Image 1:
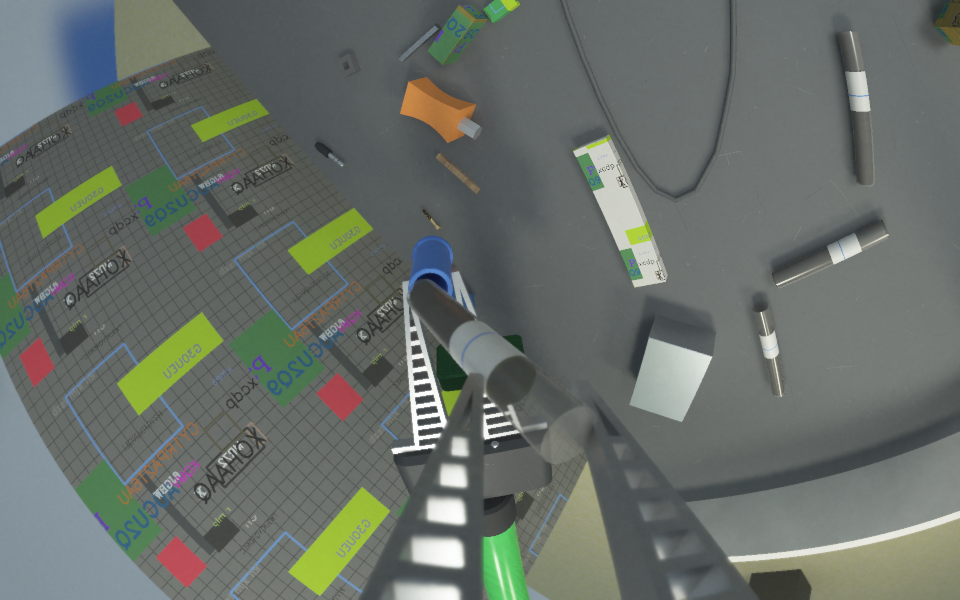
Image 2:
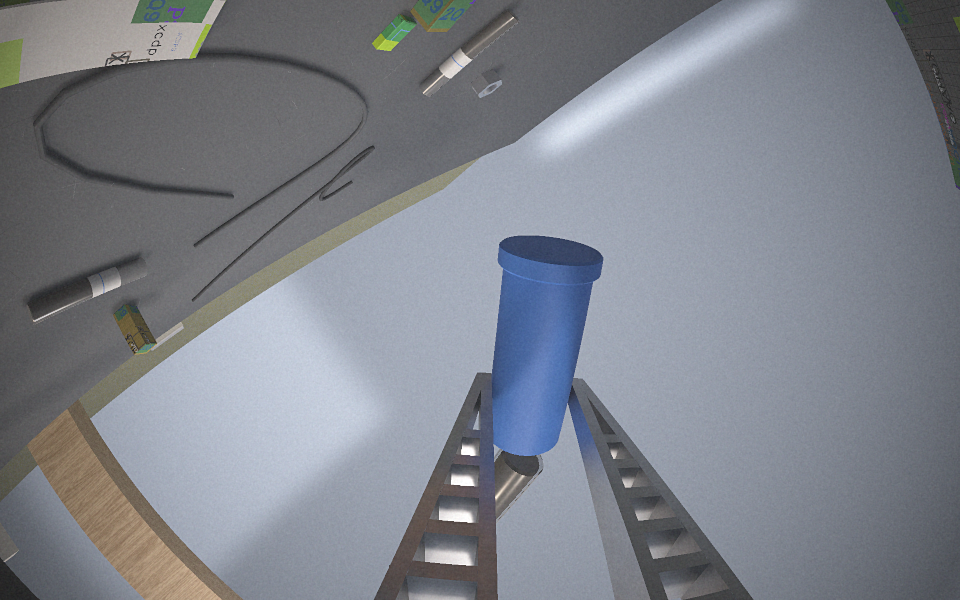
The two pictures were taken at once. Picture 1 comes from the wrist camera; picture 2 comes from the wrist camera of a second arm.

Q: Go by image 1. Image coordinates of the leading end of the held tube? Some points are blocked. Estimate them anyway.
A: (422, 295)

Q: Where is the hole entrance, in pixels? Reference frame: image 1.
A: (430, 289)

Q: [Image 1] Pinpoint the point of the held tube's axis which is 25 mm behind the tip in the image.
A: (440, 313)

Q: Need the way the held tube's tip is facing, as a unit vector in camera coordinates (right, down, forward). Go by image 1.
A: [-0.42, -0.30, 0.86]

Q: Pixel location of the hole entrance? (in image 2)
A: (522, 431)

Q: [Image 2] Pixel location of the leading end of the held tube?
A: (523, 455)

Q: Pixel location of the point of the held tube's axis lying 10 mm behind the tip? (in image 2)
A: (510, 473)

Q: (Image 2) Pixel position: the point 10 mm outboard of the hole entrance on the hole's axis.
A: (518, 454)

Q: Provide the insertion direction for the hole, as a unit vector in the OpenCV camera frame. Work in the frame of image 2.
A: [0.08, -0.92, -0.37]

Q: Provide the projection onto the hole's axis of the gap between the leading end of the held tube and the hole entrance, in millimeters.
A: 13.8

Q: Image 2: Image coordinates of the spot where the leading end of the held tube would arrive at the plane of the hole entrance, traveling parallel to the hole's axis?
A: (530, 424)

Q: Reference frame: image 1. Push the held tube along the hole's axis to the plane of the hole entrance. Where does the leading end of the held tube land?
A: (423, 284)

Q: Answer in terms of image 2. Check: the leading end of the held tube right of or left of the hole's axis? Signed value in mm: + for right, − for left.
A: 2.0

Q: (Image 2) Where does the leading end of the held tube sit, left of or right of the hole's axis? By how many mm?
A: 2.0 mm right

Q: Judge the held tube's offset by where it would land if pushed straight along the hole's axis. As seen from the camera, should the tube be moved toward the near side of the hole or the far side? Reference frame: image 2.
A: near

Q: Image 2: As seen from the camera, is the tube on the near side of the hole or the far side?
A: far

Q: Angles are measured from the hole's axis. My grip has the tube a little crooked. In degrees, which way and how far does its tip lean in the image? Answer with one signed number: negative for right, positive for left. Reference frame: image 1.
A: 19°

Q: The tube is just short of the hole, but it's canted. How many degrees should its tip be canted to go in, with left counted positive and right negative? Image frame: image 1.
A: -19°

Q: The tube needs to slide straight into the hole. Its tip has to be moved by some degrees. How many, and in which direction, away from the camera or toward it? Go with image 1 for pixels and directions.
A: 7 degrees, toward the camera.

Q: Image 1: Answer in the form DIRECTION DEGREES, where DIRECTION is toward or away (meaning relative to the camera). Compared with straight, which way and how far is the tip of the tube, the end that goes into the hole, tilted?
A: away 7
